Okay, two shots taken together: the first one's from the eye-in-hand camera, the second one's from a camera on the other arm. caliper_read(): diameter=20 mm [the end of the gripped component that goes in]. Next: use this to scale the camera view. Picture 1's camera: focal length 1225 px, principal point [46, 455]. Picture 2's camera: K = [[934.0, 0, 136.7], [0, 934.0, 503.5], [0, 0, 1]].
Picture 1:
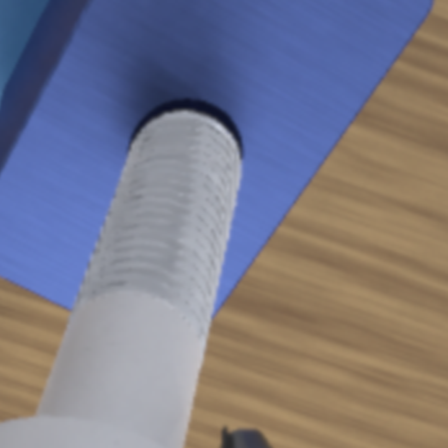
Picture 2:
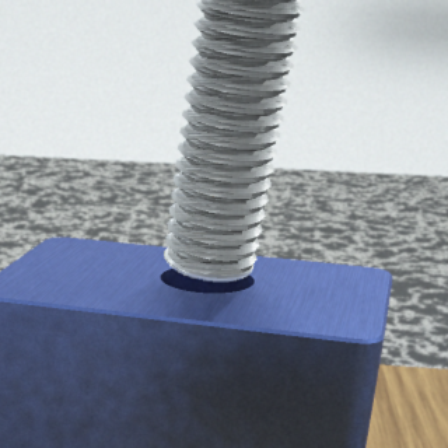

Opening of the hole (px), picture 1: [185, 154]
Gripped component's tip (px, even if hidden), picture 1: [185, 162]
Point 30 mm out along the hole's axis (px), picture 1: [188, 231]
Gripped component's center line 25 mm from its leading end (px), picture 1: [165, 233]
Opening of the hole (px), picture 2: [207, 278]
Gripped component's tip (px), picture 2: [208, 263]
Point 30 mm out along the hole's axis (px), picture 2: [216, 131]
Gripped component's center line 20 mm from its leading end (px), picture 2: [223, 170]
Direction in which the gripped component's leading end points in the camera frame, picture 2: [-0.11, 0.79, 0.61]
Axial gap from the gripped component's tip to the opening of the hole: 3 mm
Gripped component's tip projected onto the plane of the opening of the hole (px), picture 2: [207, 278]
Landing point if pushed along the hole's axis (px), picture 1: [185, 154]
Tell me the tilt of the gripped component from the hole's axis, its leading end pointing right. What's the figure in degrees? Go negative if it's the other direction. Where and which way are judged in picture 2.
-5
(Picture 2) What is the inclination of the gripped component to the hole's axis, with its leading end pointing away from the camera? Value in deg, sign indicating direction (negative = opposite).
+7
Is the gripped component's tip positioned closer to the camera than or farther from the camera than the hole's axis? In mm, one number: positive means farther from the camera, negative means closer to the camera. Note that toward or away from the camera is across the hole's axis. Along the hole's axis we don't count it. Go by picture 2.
0
